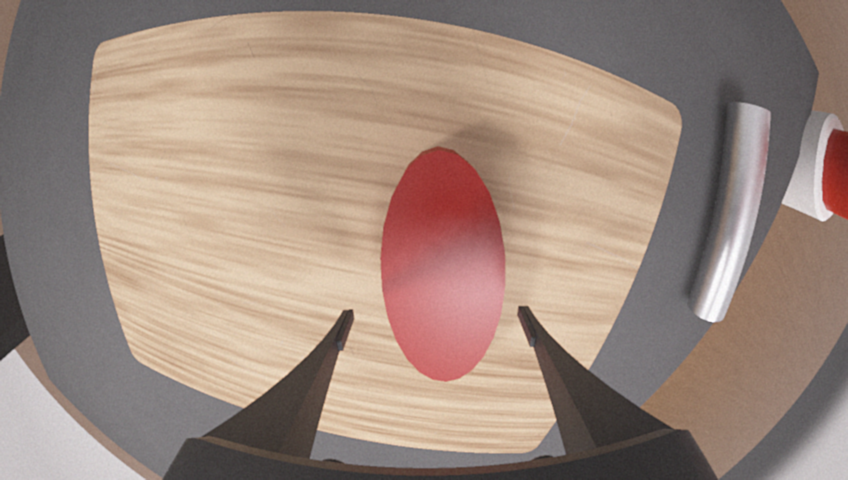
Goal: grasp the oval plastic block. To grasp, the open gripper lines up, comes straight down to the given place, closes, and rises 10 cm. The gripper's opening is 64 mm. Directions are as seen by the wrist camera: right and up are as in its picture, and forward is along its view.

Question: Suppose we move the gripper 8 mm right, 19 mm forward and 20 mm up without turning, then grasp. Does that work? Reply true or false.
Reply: true

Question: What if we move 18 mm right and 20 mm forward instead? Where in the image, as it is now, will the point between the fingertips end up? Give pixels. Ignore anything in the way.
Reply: (475, 302)

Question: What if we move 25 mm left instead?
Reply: (371, 312)
